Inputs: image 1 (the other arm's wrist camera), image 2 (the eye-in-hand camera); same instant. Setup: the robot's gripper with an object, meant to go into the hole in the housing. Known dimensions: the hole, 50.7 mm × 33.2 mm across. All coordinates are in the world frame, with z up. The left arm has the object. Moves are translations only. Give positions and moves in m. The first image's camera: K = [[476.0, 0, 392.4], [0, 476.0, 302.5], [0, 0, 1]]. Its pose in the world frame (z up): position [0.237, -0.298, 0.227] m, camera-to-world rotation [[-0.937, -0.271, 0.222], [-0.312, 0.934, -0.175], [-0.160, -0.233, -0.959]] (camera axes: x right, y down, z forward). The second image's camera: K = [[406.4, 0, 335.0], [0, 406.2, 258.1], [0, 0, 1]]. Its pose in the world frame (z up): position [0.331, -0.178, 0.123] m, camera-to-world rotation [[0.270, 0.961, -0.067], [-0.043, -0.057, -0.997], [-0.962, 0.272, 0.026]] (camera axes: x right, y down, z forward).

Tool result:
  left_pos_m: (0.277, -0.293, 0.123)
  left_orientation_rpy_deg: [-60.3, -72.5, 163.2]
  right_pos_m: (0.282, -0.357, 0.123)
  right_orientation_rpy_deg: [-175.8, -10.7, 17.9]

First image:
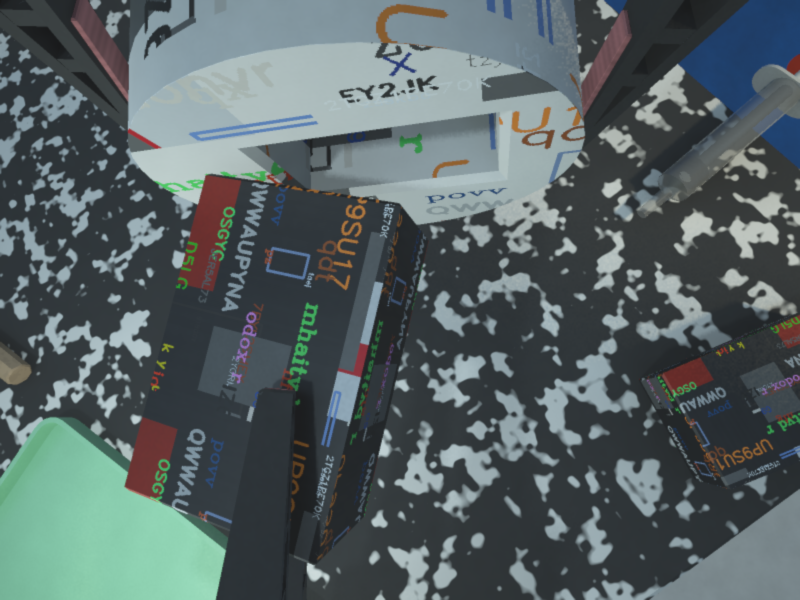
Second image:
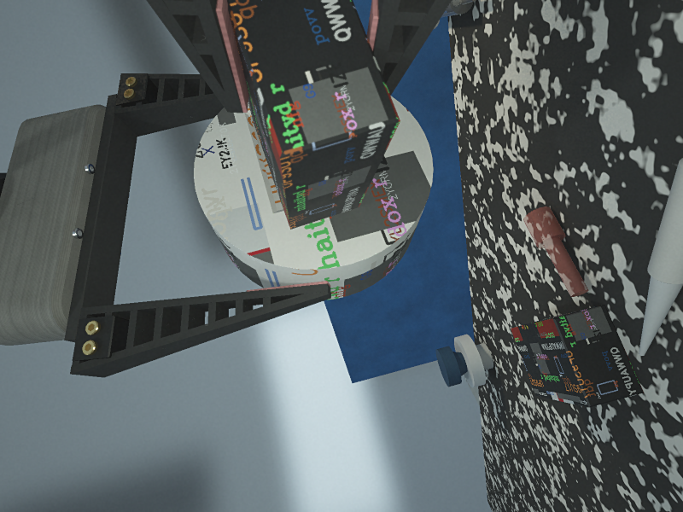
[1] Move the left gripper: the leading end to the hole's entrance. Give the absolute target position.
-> (0.266, -0.306, 0.124)
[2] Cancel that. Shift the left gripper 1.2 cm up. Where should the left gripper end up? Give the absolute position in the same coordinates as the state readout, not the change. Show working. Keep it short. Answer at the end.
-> Now at (0.277, -0.293, 0.123)
Move by (0.000, 0.000, 0.012)
x: 0.277 + 0.000 = 0.277
y: -0.293 + 0.000 = -0.293
z: 0.123 + 0.012 = 0.135
Answer: (0.277, -0.293, 0.135)
